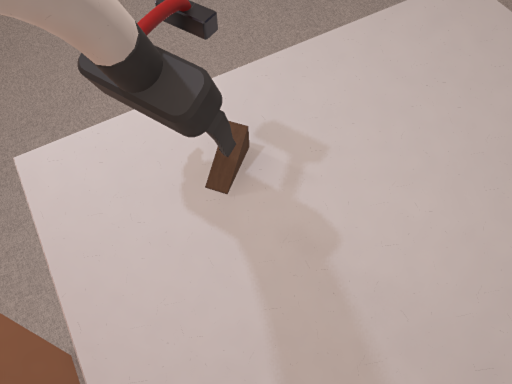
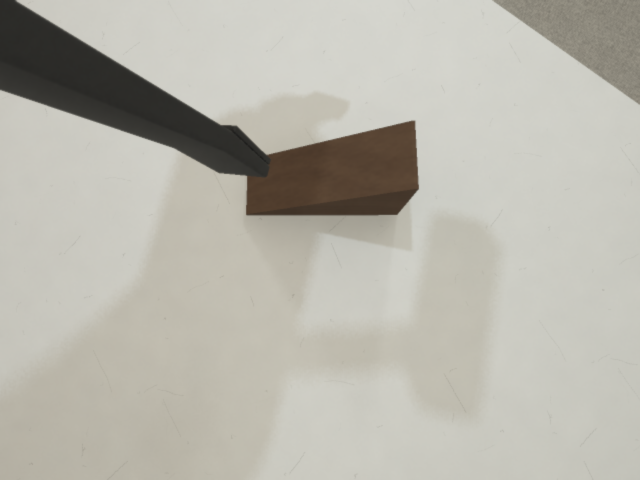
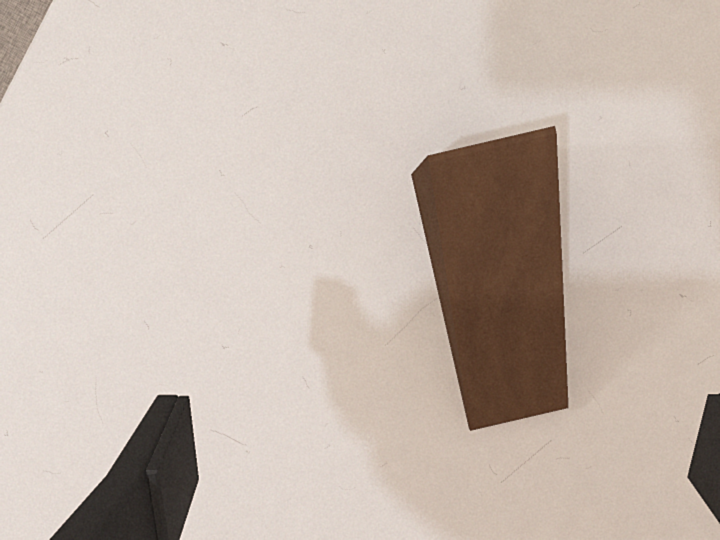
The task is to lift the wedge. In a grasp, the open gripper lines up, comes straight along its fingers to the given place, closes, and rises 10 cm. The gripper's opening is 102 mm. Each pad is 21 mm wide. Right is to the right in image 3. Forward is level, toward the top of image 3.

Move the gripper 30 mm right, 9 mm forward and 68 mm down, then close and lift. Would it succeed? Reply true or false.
false
